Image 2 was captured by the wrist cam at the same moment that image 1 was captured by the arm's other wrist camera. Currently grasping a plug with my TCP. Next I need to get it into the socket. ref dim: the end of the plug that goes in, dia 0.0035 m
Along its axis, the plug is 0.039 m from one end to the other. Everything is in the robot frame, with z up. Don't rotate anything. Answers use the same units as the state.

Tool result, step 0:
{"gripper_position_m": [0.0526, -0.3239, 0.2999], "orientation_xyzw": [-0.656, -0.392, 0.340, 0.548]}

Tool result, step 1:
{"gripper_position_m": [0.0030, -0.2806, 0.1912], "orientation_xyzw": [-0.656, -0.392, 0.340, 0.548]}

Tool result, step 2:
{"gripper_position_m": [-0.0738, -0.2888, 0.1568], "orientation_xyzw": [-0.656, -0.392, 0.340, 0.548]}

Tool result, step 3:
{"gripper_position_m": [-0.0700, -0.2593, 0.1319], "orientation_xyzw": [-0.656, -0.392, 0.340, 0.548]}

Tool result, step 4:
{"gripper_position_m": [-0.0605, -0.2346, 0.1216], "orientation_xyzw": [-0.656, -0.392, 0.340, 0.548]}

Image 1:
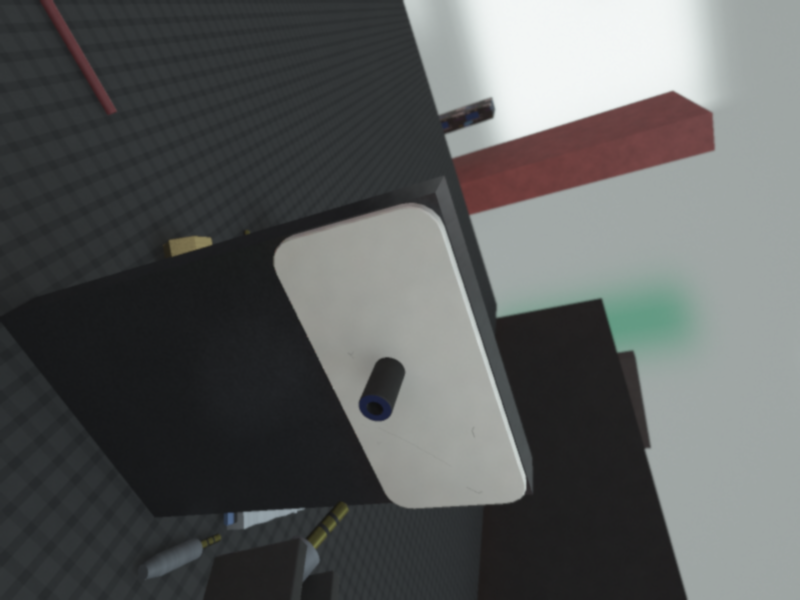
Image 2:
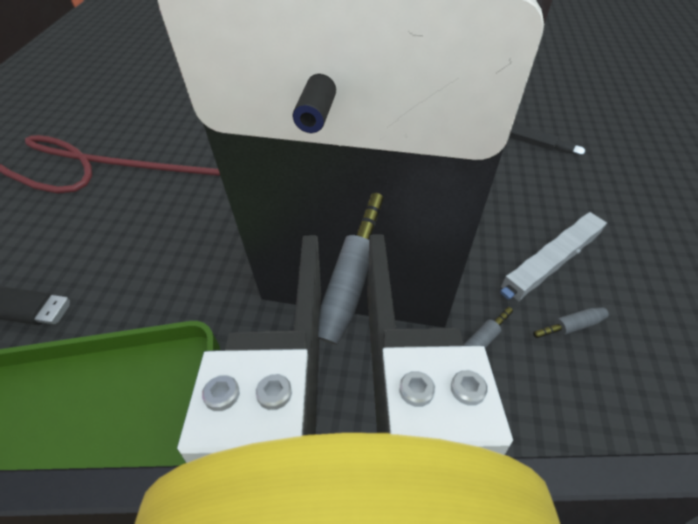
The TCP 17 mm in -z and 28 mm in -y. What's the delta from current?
[0.0000, -0.0280, -0.0170]
